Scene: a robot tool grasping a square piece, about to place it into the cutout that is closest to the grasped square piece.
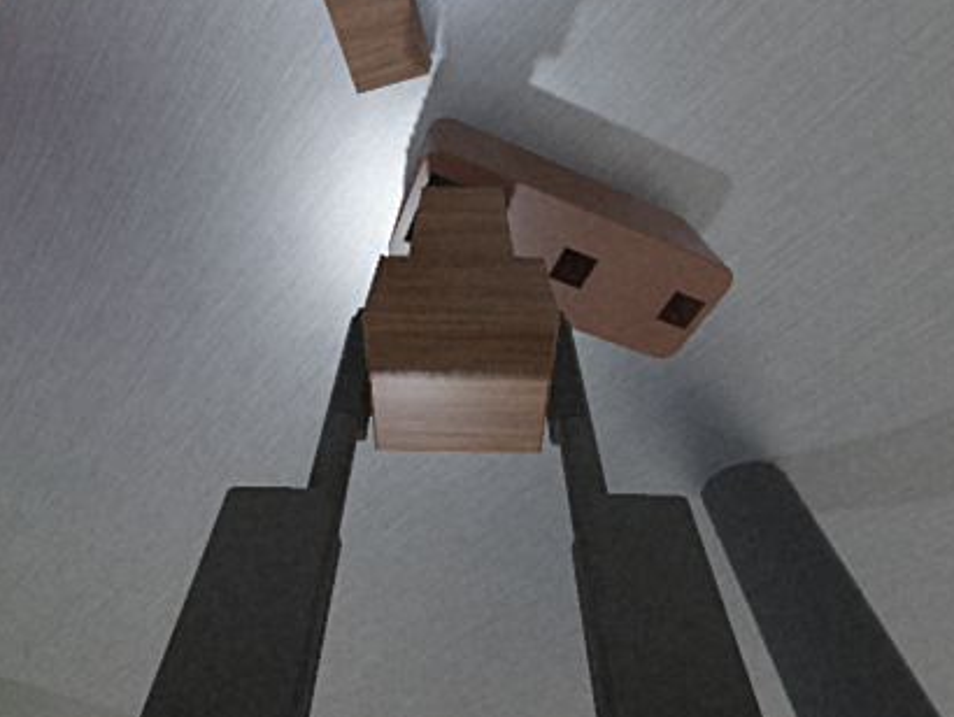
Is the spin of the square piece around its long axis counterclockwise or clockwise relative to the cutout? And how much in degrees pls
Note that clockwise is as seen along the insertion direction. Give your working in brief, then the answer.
Across its tip, its midline runs from [422, 223] to [500, 224]
Matched to the cutout, that would run from [425, 209] to [496, 237]
So it's rolled about 22° counterclockwise
So: counterclockwise, 22 degrees
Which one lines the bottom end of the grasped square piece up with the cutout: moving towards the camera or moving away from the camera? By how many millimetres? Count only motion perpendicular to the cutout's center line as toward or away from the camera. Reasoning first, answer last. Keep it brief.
Tip at [461, 223], cutout at [454, 222]
Gap along the axis ≈ 14.2 mm
Pushed straight in, it lands at [461, 209]
Its miss has a component of 13.4 px towards the camera
Scale that way ≈ 2.25 px/mm
Offset = 13.4 / 2.25 = 6.0 mm
So: away, 6.0 mm
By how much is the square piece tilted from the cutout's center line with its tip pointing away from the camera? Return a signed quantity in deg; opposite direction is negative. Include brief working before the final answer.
Tip at [461, 223]
50 mm back along its center line: [460, 295]
If it were straight, that would be at [460, 295]
The difference has a component of 0.0 px towards the camera
At about 2.85 px/mm, that's 0.0 / 2.85 = 0.0 mm
Its back end leans asin(0.0 / 50) = 0° that way
So: 0
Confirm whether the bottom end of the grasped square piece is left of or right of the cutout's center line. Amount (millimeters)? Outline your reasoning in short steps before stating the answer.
Tip at [461, 223], cutout at [454, 222]
Gap along the axis ≈ 14.2 mm
Pushed straight in, it lands at [461, 209]
Its miss has a component of 7.2 px right
Scale that way ≈ 2.45 px/mm
Offset = 7.2 / 2.45 = 2.9 mm
So: right, 2.9 mm
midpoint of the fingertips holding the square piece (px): [460, 325]
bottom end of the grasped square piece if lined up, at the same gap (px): [453, 237]
